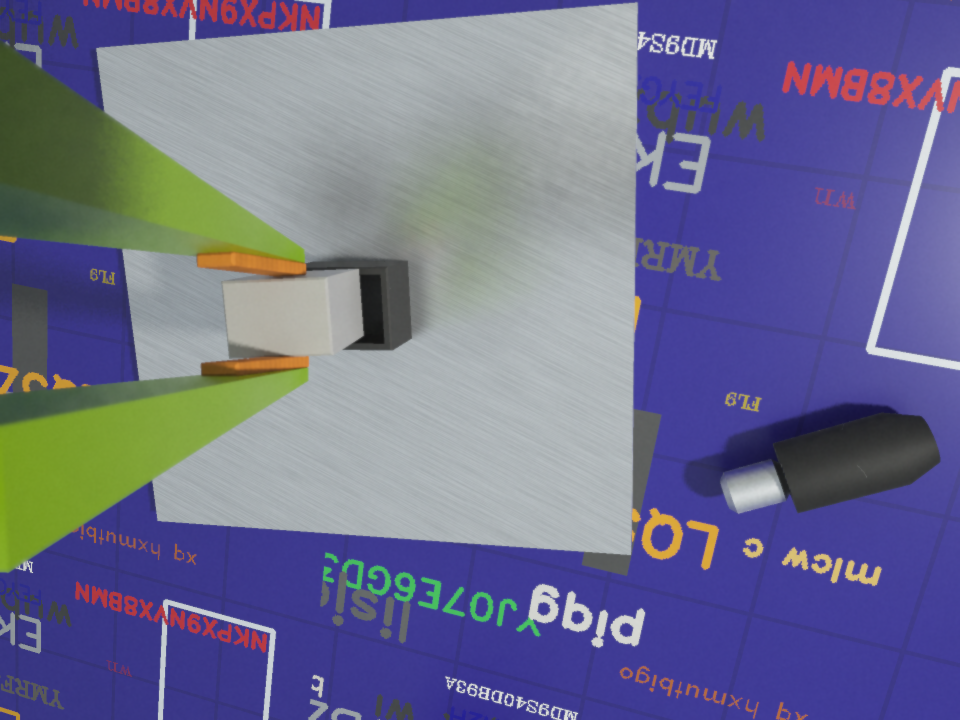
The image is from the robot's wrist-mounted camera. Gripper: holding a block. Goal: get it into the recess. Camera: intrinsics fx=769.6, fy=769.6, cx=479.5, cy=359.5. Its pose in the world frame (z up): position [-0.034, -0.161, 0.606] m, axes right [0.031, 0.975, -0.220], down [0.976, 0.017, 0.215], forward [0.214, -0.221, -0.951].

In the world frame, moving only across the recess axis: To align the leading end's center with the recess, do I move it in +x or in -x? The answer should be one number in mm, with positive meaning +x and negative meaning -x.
1.7
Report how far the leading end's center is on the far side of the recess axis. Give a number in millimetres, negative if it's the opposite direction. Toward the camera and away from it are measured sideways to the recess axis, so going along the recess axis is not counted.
3.1
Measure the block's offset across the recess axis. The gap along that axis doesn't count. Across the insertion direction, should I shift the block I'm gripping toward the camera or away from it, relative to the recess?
I should shift it toward the camera.
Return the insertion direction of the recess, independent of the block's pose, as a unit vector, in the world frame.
[0.00, 0.00, -1.00]
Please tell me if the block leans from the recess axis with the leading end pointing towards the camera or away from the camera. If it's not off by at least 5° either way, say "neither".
Away
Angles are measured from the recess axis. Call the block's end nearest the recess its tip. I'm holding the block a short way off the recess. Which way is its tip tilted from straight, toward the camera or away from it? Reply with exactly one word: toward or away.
away
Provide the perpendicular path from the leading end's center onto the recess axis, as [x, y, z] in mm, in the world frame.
[1.7, 3.8, 0.0]
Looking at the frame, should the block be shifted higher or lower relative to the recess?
Lower
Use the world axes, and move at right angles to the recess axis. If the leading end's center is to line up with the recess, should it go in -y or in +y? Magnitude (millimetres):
3.8 mm +y
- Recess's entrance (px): [338, 309]
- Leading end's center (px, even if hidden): [316, 304]
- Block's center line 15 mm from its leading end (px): [296, 311]
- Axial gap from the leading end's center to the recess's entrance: 3.1 mm
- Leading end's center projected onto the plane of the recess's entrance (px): [322, 302]
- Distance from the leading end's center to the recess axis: 4.2 mm
